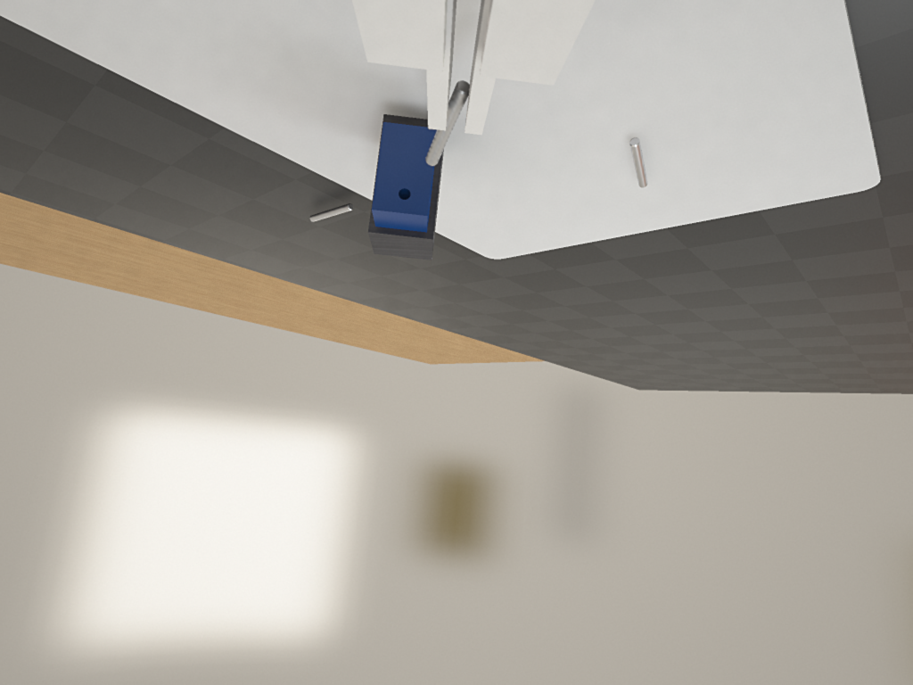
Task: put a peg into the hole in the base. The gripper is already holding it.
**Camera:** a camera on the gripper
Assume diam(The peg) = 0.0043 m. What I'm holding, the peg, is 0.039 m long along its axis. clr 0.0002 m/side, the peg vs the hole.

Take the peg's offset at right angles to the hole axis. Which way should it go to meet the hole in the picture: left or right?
Left

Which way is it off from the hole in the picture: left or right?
Right

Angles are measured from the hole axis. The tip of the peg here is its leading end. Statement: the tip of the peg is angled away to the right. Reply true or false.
false

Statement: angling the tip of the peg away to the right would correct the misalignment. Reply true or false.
true

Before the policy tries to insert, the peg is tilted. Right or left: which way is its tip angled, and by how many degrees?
Left, 12 degrees
